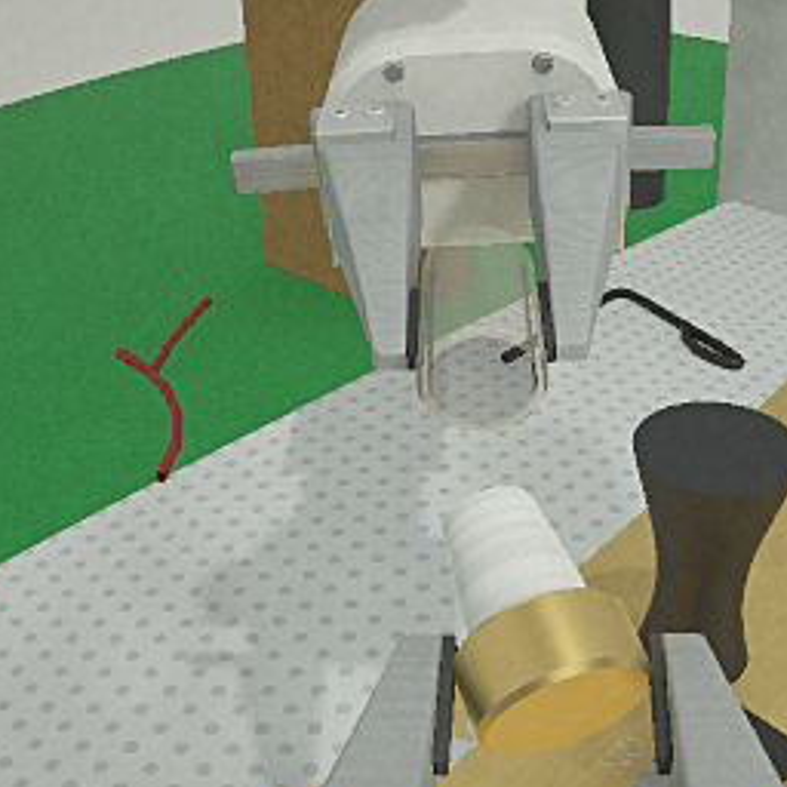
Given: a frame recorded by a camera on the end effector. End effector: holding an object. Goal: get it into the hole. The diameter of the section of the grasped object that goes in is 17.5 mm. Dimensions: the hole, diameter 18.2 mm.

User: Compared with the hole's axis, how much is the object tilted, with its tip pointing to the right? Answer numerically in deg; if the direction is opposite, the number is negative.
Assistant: -16

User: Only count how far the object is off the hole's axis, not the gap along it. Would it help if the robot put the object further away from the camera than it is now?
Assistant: No

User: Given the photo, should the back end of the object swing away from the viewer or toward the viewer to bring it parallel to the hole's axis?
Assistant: Toward

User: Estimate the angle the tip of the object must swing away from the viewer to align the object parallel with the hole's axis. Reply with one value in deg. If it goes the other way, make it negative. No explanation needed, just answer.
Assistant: 11

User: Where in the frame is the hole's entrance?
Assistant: (482, 382)

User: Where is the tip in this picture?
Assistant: (488, 517)

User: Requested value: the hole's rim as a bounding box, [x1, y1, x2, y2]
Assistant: [427, 337, 537, 424]

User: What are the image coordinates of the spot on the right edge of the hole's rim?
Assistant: (537, 380)

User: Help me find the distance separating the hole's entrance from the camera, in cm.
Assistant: 17.2 cm

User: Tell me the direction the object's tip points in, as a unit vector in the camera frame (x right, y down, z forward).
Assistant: [-0.33, -0.74, 0.59]

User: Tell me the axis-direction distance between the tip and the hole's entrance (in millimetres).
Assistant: 29.7 mm

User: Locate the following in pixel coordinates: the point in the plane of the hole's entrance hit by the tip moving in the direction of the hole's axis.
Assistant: (482, 391)

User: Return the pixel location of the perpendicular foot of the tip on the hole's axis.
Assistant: (487, 508)

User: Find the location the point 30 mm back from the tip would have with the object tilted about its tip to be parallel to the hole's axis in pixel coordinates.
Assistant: (495, 686)
